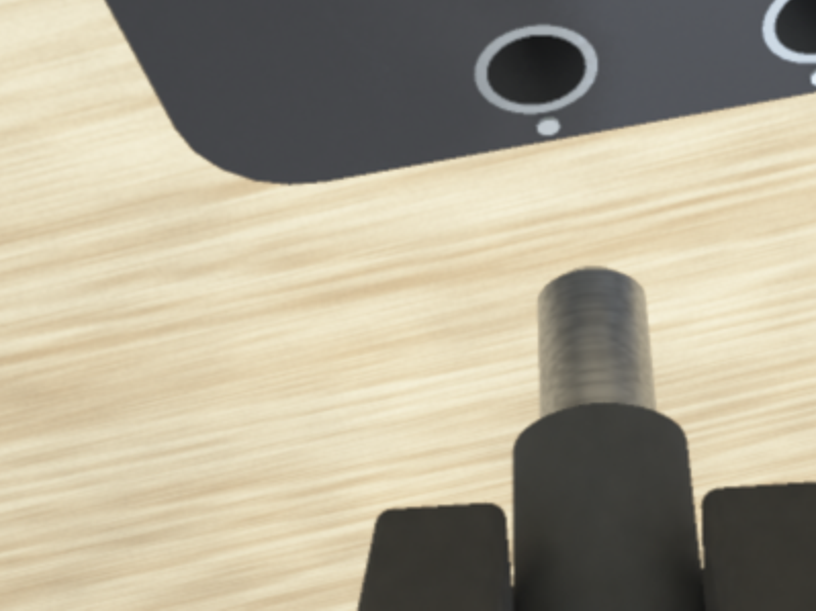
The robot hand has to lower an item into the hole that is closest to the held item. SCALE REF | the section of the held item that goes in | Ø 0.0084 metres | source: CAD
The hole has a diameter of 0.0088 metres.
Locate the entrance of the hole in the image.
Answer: (536, 70)

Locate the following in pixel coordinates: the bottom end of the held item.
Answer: (590, 288)

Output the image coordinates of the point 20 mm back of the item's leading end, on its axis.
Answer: (604, 530)

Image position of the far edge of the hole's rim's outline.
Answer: (542, 104)

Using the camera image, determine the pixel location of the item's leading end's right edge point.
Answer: (628, 285)

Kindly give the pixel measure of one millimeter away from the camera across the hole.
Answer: 8.0

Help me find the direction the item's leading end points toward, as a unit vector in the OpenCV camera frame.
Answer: [-0.06, -0.72, 0.70]

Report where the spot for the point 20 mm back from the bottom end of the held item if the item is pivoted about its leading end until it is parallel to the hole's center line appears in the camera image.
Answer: (632, 532)

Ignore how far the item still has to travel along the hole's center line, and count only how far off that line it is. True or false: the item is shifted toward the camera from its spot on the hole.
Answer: False

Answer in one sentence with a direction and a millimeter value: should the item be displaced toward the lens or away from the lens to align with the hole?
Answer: It should be displaced 2 mm toward the lens.

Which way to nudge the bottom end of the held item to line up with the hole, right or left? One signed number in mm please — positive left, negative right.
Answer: +1

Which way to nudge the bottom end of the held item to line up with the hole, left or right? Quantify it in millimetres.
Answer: left, 1 mm

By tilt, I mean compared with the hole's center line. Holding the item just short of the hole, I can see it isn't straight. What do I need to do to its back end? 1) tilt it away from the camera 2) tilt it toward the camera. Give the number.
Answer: 1
